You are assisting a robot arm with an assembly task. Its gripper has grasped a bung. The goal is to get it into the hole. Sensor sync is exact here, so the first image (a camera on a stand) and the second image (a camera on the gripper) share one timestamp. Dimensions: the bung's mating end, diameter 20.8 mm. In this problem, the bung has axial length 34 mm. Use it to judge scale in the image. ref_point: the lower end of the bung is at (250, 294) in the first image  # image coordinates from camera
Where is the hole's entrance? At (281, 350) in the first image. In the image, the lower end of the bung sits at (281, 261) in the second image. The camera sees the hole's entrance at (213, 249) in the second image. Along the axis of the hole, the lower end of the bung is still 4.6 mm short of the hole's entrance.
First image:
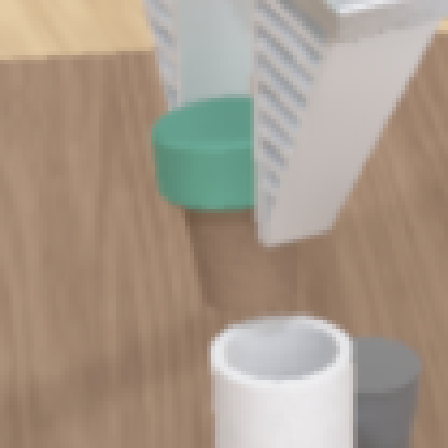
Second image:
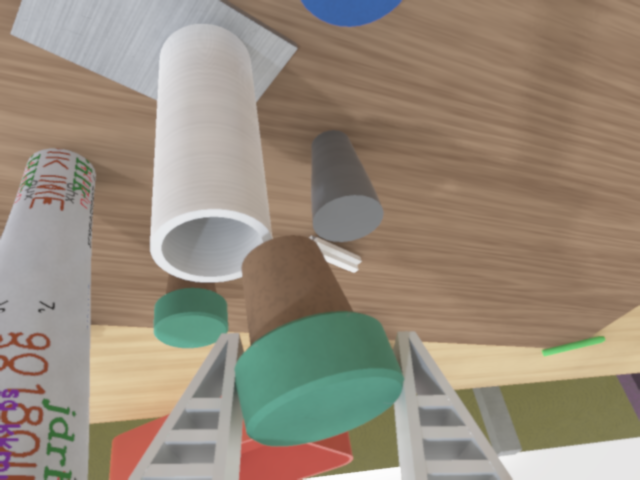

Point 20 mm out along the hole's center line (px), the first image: (277, 253)
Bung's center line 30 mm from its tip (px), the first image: (233, 139)
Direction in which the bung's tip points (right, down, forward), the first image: [0.09, 0.89, 0.44]
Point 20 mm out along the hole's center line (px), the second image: (216, 333)
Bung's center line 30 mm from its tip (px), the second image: (322, 393)
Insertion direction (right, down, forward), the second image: [-0.15, -0.79, 0.59]
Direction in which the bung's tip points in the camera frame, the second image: [-0.29, -0.77, 0.57]
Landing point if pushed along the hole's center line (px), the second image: (279, 244)
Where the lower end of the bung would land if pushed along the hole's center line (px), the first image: (251, 315)

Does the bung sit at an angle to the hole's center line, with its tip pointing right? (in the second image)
No

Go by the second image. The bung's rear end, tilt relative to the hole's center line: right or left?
Right

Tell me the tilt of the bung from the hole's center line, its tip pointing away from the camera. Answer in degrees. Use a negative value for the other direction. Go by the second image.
+1

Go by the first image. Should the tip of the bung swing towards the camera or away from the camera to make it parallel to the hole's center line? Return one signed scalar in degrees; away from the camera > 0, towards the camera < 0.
+7

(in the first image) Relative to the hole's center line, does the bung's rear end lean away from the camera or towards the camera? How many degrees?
Away, 7°

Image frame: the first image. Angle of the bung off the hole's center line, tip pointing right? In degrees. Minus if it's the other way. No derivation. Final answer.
+4

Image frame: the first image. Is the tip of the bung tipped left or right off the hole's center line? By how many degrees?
Right, 4°
